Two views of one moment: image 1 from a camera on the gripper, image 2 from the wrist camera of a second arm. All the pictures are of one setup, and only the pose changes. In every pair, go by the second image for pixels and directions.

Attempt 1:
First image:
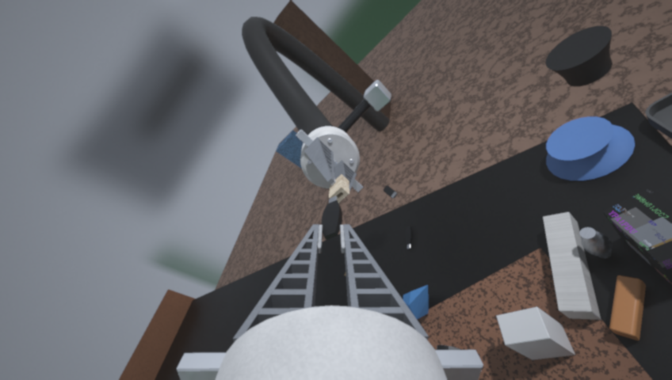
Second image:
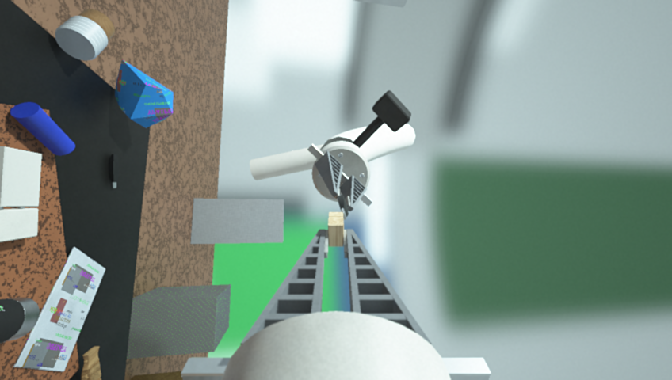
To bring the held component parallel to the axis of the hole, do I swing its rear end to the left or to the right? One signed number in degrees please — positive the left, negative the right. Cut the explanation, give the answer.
0
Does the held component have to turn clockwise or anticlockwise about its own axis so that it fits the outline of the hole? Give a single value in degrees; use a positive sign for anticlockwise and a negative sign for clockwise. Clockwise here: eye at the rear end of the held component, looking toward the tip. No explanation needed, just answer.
18
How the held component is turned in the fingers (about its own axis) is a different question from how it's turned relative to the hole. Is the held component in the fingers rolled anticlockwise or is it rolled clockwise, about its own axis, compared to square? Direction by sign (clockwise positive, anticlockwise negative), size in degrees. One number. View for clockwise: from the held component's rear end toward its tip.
-28
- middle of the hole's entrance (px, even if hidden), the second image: (336, 221)
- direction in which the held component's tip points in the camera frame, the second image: [0.00, 0.23, -0.97]

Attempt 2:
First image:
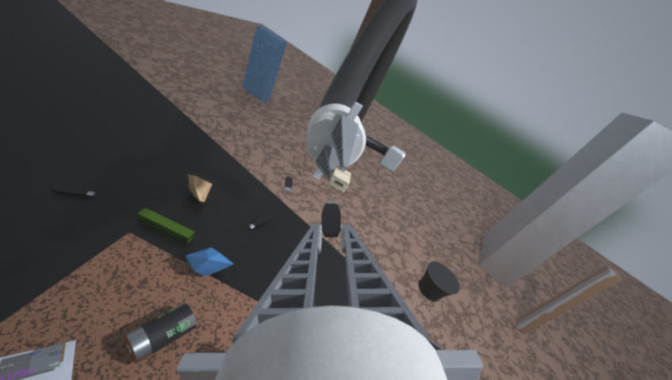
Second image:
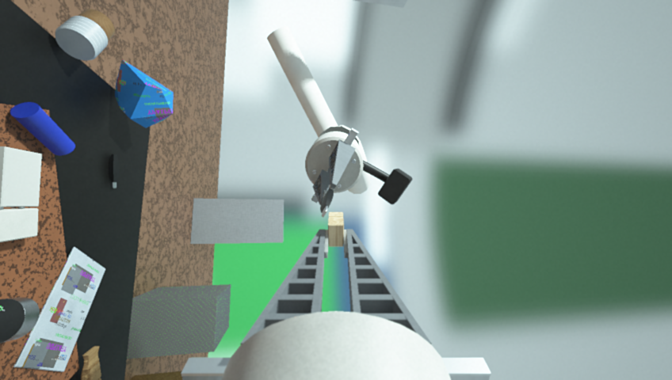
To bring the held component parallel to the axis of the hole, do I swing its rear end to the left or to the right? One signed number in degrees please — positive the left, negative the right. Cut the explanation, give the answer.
2
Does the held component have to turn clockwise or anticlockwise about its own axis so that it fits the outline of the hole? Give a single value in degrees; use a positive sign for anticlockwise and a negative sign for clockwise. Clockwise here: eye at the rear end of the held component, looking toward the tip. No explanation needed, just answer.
-29
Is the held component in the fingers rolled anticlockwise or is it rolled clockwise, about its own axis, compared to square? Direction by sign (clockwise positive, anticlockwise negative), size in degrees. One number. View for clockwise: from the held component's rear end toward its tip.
0
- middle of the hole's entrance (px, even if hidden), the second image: (336, 221)
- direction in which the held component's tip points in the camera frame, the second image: [-0.05, 0.35, -0.94]
